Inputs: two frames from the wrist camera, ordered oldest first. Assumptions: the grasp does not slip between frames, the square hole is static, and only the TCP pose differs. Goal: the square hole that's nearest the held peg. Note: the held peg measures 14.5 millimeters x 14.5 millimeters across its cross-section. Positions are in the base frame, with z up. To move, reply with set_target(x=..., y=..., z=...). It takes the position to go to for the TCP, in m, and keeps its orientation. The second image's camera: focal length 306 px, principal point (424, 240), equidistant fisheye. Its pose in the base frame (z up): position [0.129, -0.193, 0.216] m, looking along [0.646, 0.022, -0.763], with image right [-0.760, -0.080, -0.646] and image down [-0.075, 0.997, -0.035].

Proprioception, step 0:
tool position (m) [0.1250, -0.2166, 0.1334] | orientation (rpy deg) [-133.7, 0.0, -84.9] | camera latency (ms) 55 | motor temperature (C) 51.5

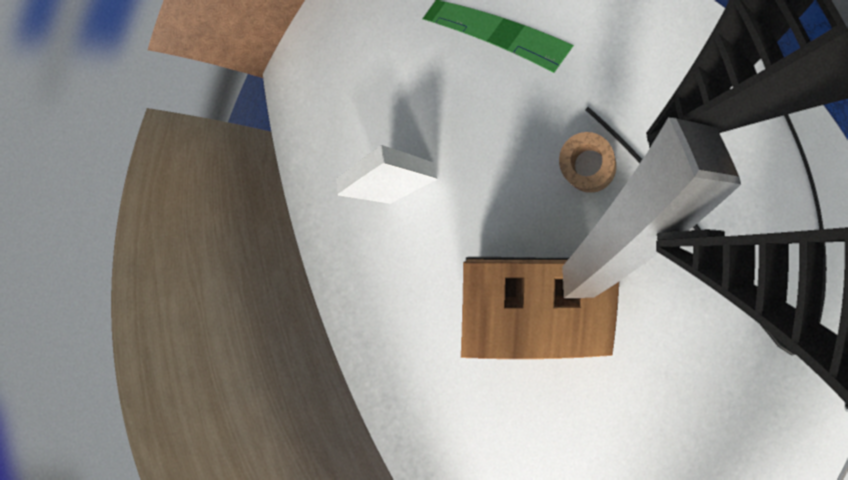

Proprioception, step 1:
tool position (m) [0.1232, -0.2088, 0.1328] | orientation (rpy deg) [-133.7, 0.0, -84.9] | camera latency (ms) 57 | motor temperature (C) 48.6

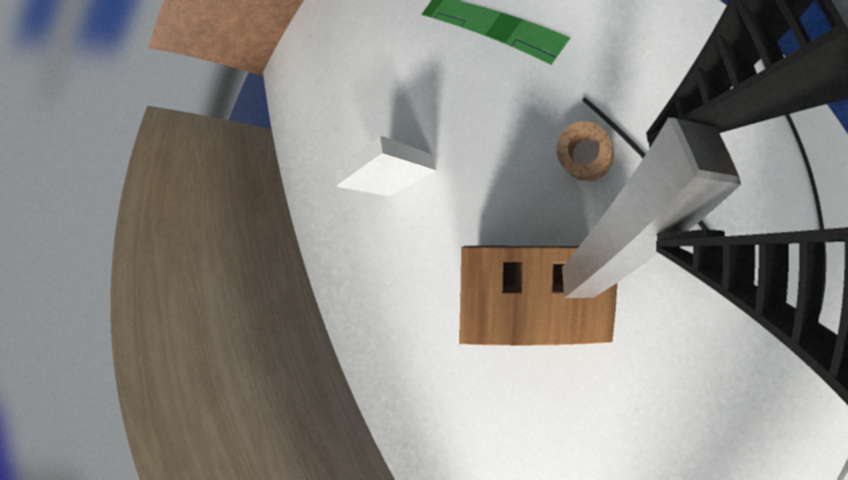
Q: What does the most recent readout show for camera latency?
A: 57 ms
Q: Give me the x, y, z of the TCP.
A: [0.1232, -0.2088, 0.1328]
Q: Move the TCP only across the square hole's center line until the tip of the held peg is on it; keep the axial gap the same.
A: set_target(x=0.1224, y=-0.2092, z=0.1323)
